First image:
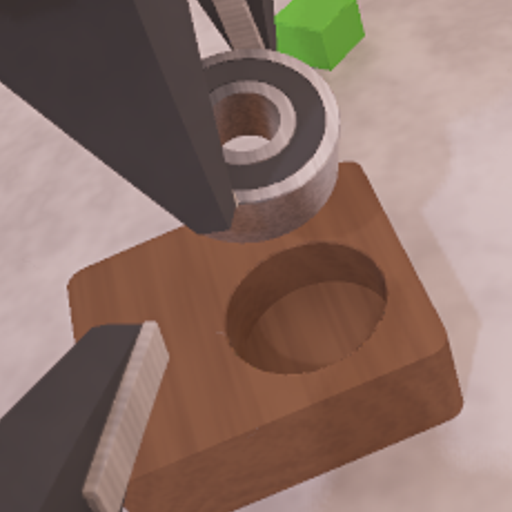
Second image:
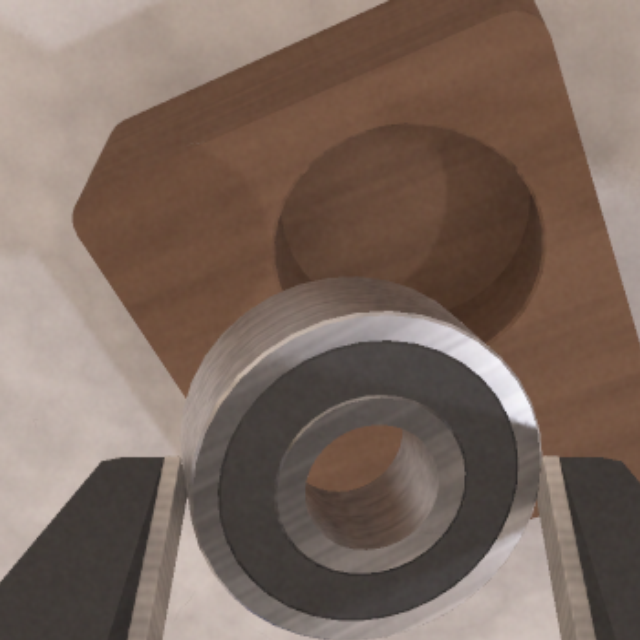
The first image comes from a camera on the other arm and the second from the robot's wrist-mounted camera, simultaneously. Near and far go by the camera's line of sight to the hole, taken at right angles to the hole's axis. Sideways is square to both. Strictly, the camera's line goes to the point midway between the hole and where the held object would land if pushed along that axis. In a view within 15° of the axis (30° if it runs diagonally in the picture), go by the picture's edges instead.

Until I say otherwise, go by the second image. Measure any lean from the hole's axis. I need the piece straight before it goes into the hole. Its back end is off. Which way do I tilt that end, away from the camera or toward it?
Away from the camera.
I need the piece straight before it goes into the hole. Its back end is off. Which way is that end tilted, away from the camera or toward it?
Toward the camera.
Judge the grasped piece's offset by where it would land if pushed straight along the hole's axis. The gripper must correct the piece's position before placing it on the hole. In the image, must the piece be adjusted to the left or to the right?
To the right
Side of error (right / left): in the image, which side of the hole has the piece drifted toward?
Left
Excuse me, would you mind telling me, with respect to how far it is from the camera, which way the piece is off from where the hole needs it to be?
Too far from the camera
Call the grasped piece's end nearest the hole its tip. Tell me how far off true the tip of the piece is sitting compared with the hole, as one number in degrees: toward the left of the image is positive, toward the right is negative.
13.4°
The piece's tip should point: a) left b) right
b
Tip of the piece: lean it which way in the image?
Right
